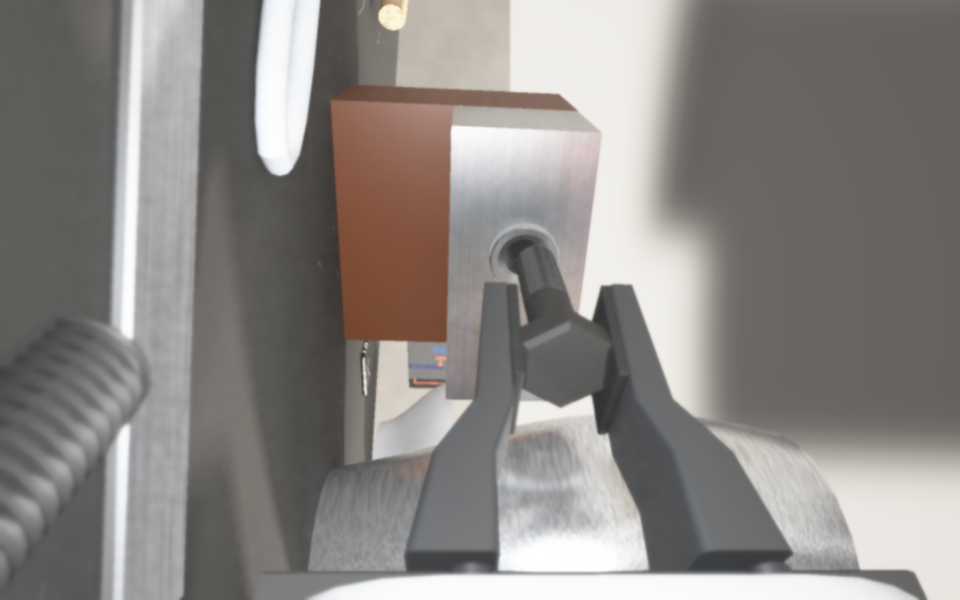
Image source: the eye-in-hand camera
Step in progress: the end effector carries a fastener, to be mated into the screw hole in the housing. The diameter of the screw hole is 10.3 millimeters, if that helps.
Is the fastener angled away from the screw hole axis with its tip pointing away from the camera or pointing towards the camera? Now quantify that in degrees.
0.0°

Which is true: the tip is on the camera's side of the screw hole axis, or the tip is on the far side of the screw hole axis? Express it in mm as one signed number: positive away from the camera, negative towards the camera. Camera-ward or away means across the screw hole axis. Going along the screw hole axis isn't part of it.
-1.8

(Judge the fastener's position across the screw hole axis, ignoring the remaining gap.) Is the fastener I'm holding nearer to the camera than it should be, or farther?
It's nearer than it should be.

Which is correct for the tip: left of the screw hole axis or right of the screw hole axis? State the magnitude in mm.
right, 2.4 mm

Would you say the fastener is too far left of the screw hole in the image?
No
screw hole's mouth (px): (524,260)
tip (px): (535,263)
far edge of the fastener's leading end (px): (539,280)
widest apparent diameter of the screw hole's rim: 40 px
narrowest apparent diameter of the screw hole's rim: 36 px
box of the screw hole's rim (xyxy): [505, 242, 544, 278]
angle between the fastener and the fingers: 21.8°
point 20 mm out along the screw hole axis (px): (533,293)
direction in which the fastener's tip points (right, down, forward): [-0.03, -0.43, 0.90]
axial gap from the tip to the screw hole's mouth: 7.5 mm
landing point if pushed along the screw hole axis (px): (532,252)
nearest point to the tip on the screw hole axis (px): (527,272)
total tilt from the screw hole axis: 0.0°
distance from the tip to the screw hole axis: 3.0 mm
